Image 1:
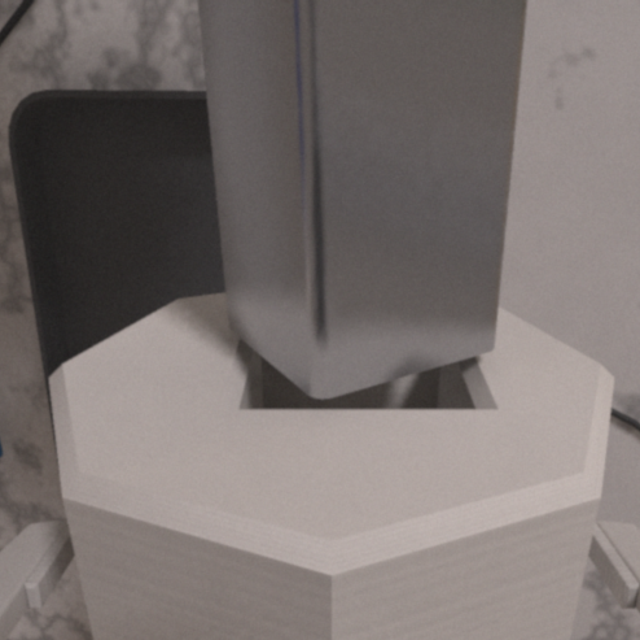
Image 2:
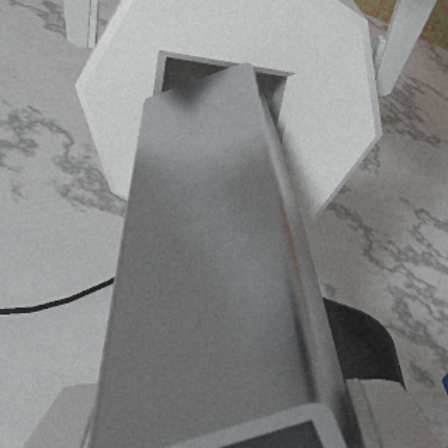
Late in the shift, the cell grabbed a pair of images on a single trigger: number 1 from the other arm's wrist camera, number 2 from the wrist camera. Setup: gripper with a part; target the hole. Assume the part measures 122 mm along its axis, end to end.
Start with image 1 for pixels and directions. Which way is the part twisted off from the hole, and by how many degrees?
Counterclockwise, 30°

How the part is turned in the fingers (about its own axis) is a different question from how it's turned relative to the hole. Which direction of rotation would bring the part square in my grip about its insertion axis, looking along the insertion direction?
Clockwise
